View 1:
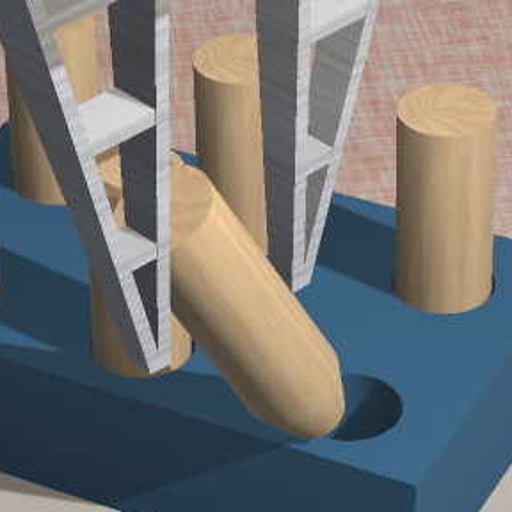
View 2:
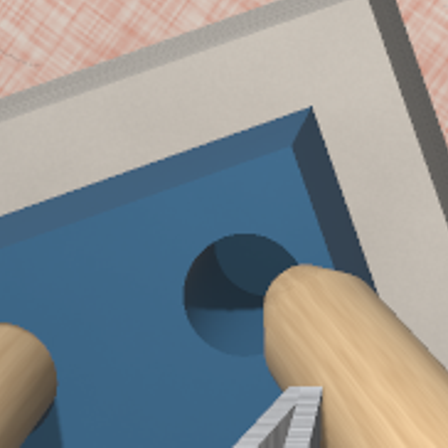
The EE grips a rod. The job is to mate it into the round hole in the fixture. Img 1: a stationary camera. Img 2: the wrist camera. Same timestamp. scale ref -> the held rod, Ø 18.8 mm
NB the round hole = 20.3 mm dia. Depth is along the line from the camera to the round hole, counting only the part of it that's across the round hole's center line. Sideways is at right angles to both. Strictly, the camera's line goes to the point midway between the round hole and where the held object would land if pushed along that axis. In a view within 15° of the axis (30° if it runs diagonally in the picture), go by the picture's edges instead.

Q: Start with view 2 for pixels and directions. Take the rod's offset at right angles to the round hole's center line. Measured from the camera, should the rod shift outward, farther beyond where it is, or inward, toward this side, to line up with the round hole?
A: Outward
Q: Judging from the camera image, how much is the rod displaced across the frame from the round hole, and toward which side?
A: 8.4 mm toward the right
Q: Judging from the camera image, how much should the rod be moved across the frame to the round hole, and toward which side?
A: 8.4 mm toward the left
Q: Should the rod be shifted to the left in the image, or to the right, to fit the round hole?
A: It should be shifted to the left.
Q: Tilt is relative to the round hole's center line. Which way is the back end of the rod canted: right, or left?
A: It's canted right.
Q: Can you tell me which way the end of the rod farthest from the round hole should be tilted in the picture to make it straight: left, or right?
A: Left
